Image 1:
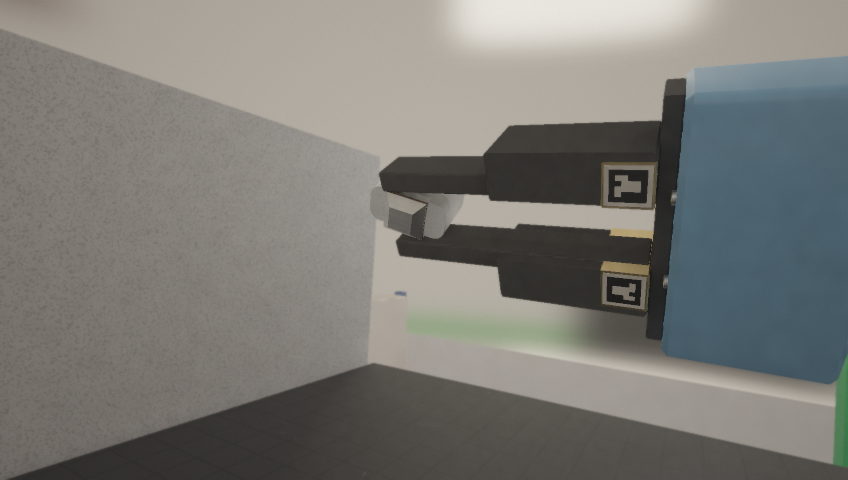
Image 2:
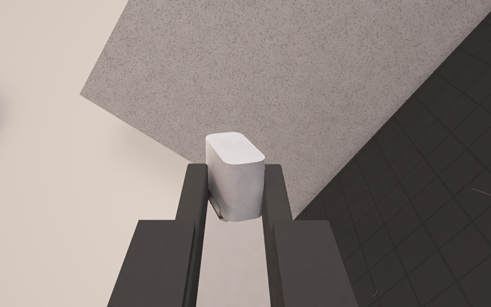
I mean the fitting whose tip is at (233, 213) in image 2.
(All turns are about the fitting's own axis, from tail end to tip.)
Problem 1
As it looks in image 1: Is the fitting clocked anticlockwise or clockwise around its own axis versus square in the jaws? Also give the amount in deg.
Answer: 19° clockwise
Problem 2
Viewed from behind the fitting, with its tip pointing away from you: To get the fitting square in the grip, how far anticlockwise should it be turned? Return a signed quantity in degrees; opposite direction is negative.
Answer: -19
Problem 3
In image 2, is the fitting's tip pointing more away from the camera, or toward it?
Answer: away
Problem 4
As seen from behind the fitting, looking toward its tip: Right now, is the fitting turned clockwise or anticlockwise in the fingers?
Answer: anticlockwise
